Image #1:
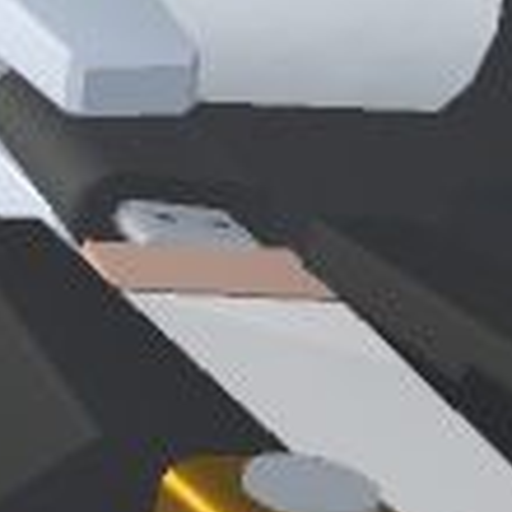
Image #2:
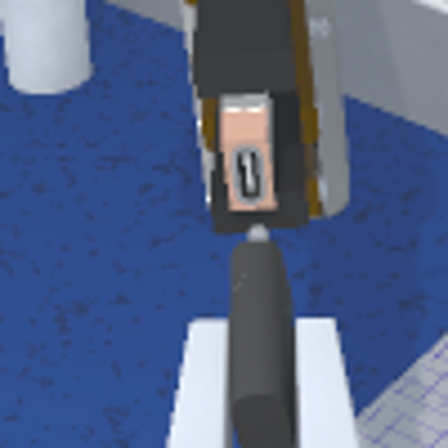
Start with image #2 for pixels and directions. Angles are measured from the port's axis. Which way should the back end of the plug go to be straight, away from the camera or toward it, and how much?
Away from the camera, 2 degrees.

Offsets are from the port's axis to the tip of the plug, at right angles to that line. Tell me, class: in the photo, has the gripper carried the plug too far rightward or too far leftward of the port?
It has carried it too far rightward.

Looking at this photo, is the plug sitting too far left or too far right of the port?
It's sitting too far right.

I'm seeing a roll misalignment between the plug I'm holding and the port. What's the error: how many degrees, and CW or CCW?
5° CCW

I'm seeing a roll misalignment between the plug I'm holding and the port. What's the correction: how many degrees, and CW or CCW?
5° CW

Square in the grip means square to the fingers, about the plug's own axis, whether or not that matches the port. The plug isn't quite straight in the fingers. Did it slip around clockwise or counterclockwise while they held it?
It slipped around counterclockwise, 9 degrees.

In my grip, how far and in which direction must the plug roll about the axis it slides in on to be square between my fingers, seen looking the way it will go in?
9° clockwise

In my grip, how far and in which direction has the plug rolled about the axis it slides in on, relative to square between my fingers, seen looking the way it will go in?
9° counterclockwise

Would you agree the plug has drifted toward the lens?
No

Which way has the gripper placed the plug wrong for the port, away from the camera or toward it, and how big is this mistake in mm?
Away from the camera, 5.0 mm.
